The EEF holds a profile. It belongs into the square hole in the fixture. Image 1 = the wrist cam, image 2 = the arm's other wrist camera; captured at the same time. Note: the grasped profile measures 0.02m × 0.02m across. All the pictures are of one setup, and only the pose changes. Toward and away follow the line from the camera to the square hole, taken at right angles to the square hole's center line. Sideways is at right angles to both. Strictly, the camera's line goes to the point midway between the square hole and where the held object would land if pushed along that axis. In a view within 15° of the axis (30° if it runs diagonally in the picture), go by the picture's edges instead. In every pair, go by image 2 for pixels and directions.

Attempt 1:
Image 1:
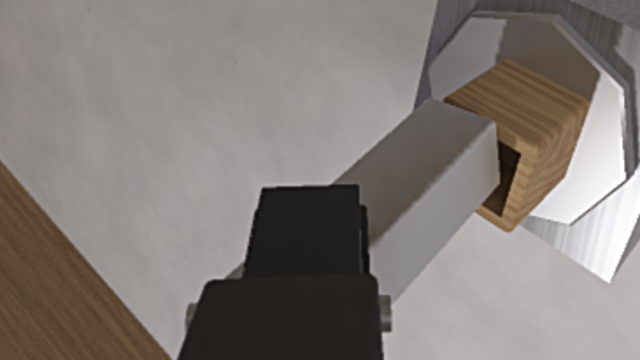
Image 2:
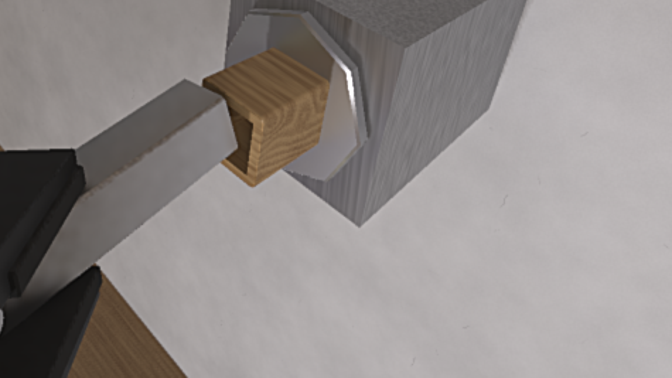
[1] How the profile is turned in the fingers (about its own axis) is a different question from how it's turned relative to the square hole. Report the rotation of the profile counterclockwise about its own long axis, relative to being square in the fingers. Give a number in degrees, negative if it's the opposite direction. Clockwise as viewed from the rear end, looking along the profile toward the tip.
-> -0.2
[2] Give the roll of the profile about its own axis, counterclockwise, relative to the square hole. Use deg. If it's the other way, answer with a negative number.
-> 12.8
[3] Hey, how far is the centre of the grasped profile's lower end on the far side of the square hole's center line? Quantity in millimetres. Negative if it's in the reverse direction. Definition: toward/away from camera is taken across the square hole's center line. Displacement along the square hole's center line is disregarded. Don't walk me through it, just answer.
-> -4.3
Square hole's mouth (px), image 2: [227, 133]

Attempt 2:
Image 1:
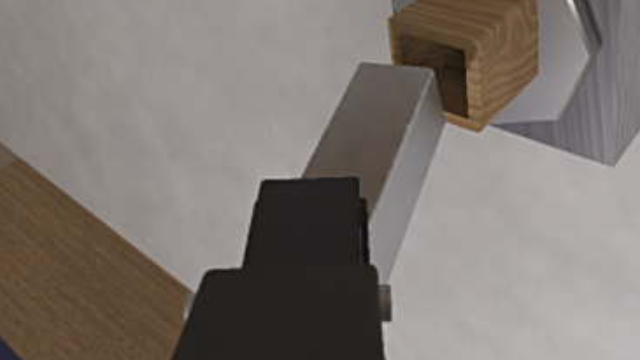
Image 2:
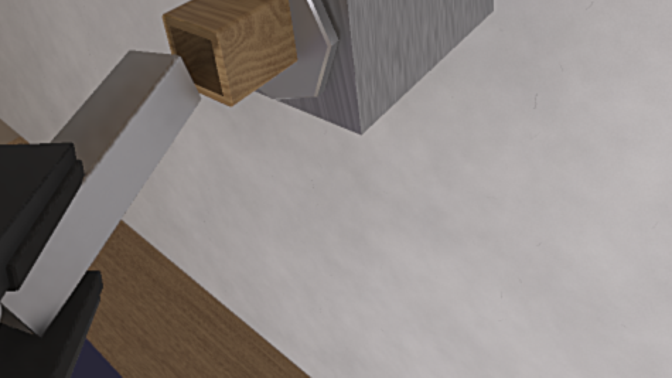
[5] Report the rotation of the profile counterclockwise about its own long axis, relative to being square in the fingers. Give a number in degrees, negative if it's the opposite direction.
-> 4.5
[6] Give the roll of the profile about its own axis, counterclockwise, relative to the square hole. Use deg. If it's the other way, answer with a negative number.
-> 0.0
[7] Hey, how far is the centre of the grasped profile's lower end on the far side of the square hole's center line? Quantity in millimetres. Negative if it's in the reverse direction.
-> 1.7
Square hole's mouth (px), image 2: [196, 60]

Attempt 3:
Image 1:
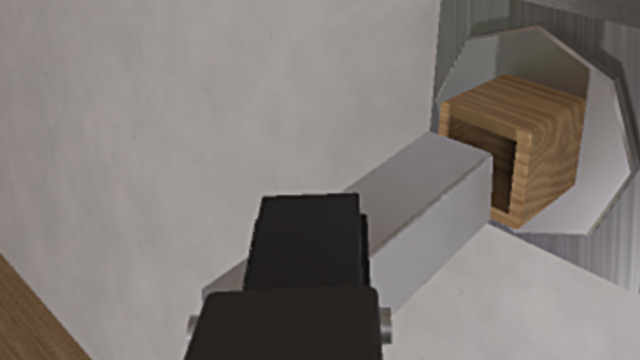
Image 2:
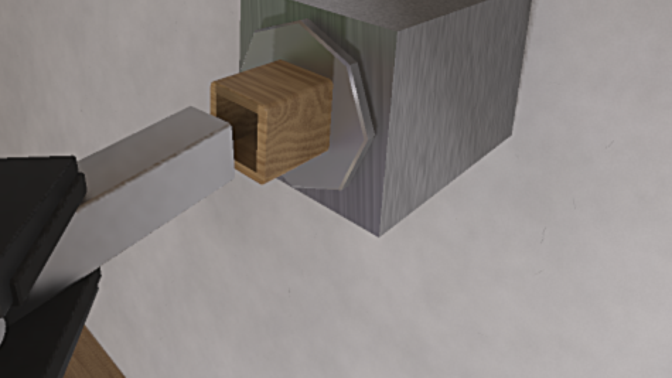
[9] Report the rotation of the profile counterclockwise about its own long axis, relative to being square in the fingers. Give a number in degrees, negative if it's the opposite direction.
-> 0.0
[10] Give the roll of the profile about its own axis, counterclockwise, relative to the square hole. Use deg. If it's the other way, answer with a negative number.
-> 0.7
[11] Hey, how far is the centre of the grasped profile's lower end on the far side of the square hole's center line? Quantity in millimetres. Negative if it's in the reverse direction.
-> 0.2
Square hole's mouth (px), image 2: [236, 132]
